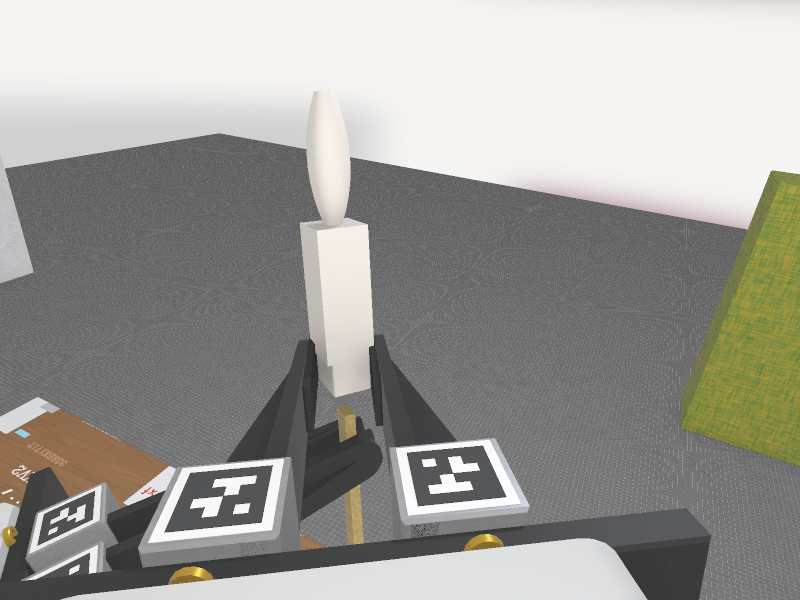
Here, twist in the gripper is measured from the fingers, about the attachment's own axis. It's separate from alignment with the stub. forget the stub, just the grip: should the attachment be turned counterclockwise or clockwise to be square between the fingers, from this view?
clockwise
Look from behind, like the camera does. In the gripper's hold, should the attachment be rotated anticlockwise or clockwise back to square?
It should be rotated clockwise by 21 degrees.
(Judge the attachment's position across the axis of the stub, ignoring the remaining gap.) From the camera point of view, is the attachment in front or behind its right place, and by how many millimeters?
Behind, 2.5 mm
